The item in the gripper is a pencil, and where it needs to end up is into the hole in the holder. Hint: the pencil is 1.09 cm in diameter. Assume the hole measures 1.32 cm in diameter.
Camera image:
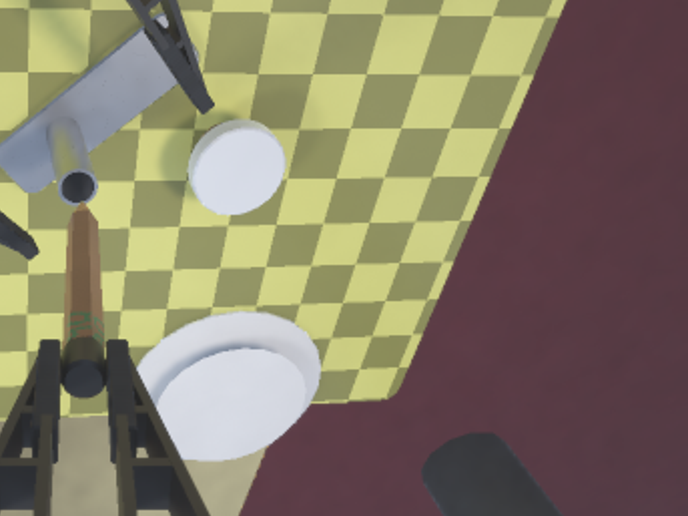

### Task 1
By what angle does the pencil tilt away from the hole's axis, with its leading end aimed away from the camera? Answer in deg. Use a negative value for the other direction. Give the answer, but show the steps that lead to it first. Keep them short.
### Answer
Leading end at [82, 201]
50 mm back along its center line: [82, 252]
If it were straight, that would be at [101, 273]
The difference has a component of 23.9 px closer to the camera
At about 2.57 px/mm, that's 23.9 / 2.57 = 9.3 mm
Its rear end leans asin(9.3 / 50) = 11° that way, so its leading end points farther from the camera
So: 11
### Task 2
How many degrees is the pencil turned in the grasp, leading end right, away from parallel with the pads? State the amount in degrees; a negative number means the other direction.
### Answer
0
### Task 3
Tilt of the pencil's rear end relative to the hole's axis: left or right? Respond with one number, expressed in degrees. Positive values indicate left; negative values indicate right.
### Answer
5
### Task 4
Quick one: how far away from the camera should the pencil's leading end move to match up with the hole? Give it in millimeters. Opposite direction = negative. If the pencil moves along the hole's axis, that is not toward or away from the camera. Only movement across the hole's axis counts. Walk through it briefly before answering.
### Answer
Leading end at [82, 201], hole at [77, 187]
Gap along the axis ≈ 9.3 mm
Pushed straight in, it lands at [79, 190]
Its miss has a component of 3.0 px farther from the camera
Scale that way ≈ 2.31 px/mm
Offset = 3.0 / 2.31 = 1.3 mm
So: -1.3
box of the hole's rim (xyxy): [61, 172, 94, 202]
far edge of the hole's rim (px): [81, 202]
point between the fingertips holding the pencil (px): [83, 356]
